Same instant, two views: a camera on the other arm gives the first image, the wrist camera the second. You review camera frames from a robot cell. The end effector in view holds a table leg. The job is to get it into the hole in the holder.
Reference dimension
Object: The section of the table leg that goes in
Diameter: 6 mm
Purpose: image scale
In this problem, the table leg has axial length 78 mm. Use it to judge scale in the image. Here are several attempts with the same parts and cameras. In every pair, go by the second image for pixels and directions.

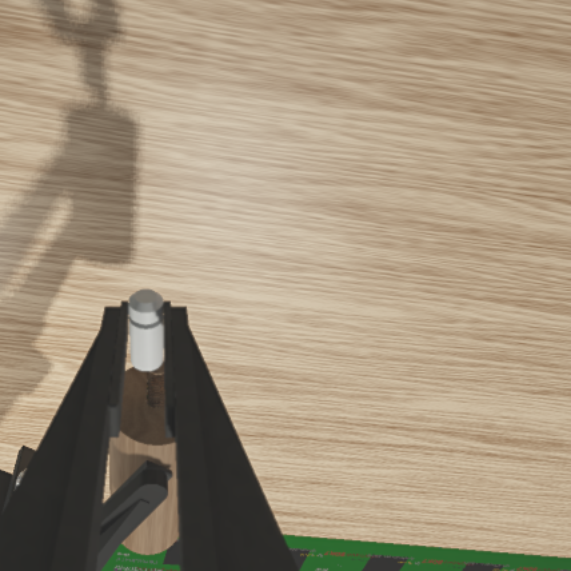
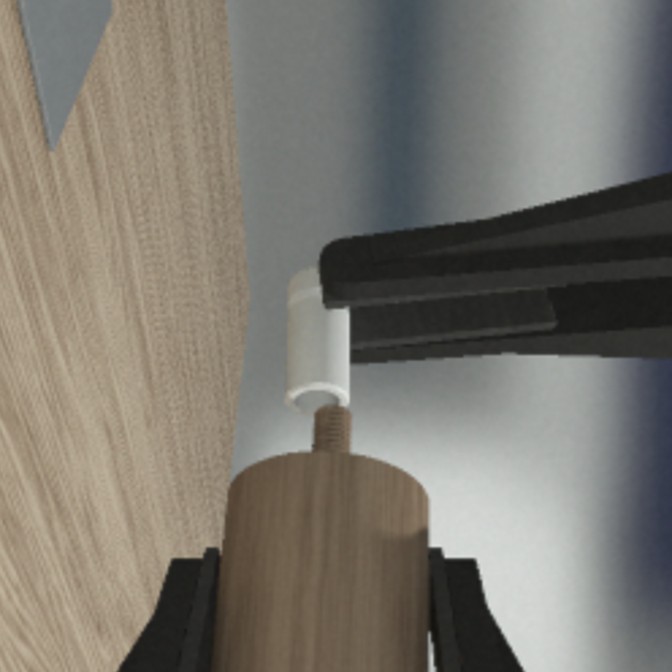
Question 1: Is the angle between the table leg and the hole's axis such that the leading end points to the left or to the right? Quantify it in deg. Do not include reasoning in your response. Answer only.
2 degrees right

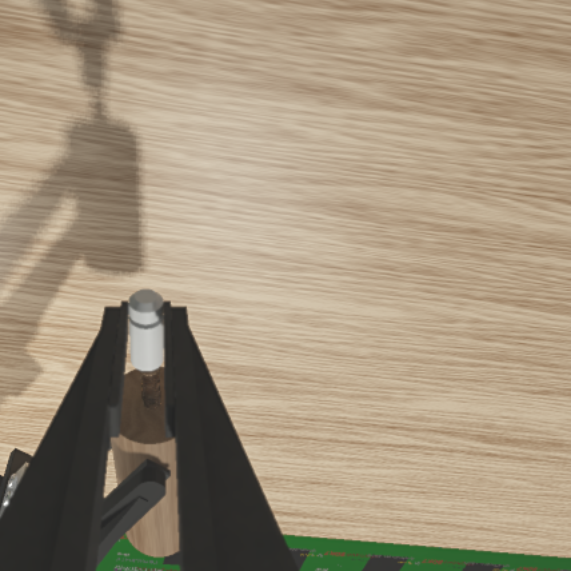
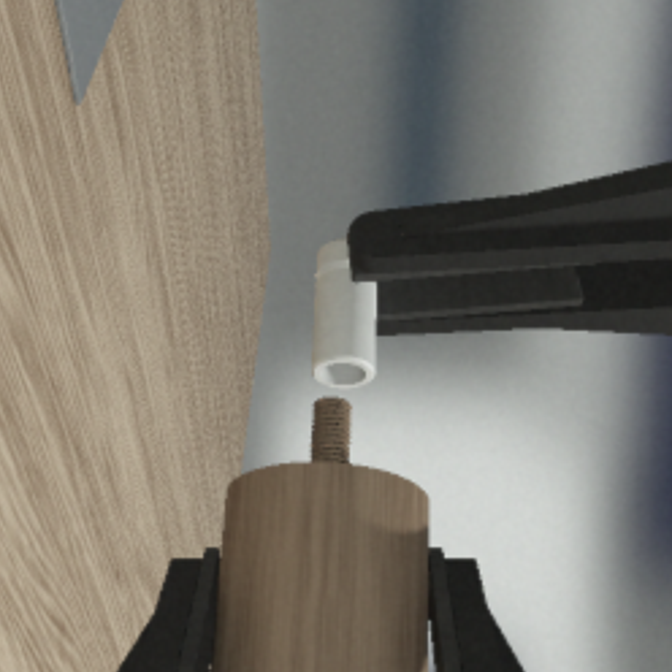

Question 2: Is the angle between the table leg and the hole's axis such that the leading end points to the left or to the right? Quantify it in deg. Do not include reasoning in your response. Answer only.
1 degree right

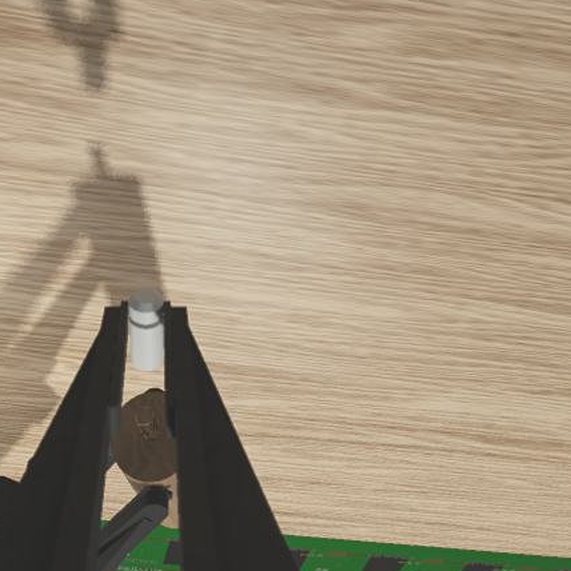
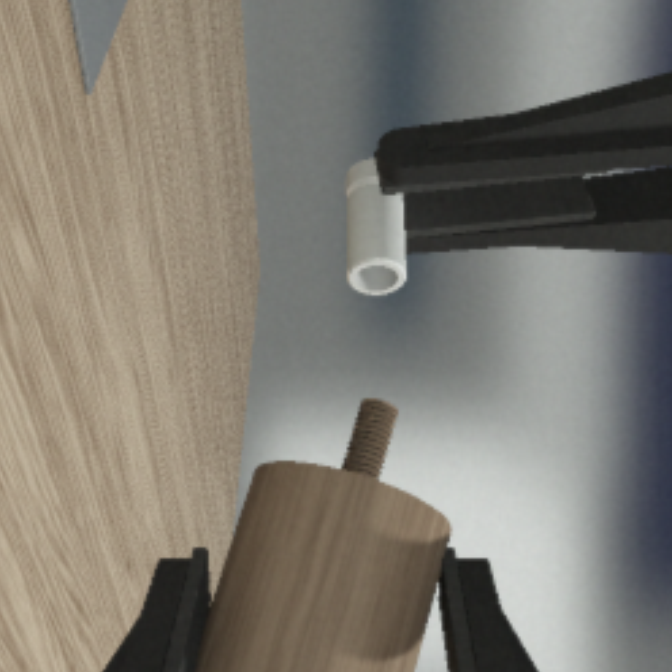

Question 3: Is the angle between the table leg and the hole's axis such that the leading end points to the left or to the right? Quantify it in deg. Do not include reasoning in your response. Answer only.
17 degrees right

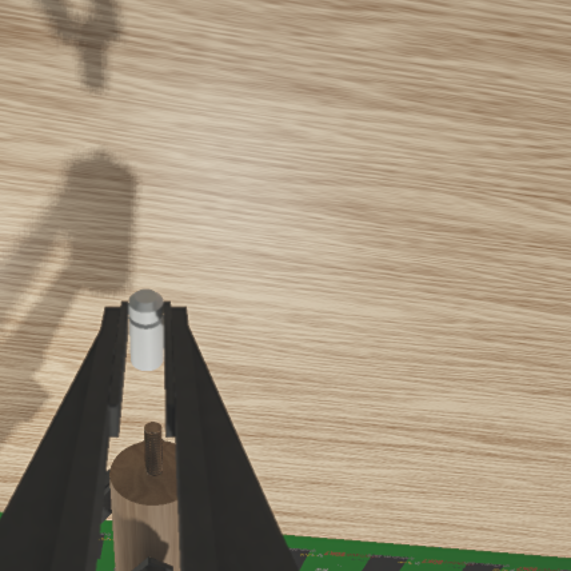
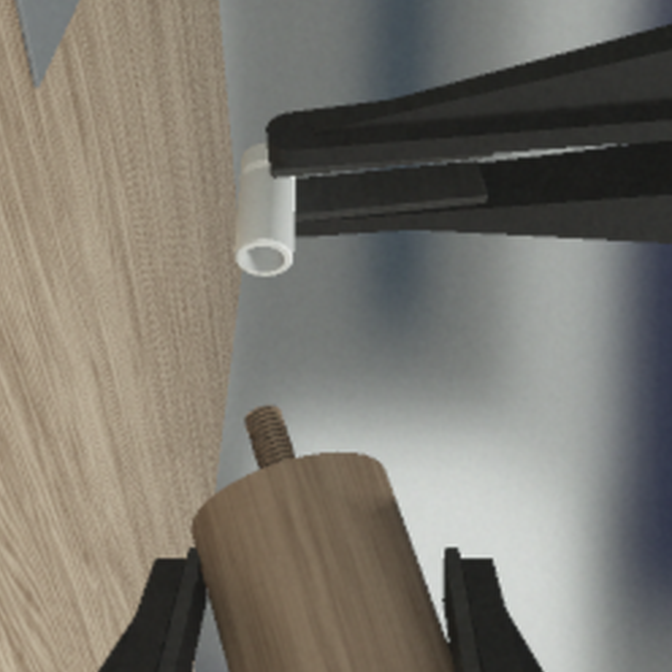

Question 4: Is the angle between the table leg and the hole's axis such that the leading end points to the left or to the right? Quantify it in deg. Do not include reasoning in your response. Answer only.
18 degrees left
